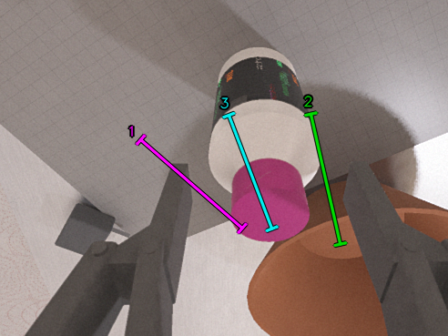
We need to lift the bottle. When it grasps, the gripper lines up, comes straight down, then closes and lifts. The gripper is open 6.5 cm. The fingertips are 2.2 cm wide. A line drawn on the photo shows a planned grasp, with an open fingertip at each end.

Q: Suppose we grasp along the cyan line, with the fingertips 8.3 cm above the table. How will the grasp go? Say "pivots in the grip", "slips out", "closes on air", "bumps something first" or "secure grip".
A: secure grip
